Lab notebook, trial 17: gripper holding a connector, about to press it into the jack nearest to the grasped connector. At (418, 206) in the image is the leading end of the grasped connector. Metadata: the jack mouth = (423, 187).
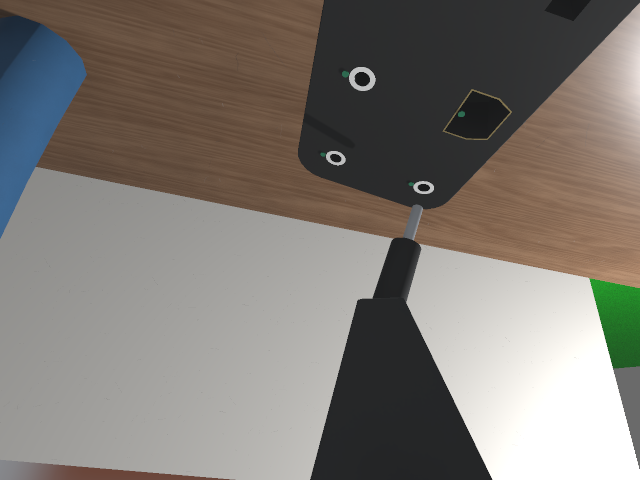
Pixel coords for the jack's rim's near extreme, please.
(424, 183)
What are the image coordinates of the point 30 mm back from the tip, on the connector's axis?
(397, 275)
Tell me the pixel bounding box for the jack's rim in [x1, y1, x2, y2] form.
[417, 183, 430, 191]
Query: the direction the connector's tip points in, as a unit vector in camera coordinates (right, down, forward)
[0.37, -0.82, 0.44]
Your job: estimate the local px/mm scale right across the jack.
2.6
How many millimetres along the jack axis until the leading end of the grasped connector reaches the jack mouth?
10 mm
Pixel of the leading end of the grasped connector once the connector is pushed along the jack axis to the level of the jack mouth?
(421, 187)
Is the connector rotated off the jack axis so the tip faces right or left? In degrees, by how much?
right, 6 deg
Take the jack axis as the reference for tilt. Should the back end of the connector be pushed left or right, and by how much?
Right, 6°
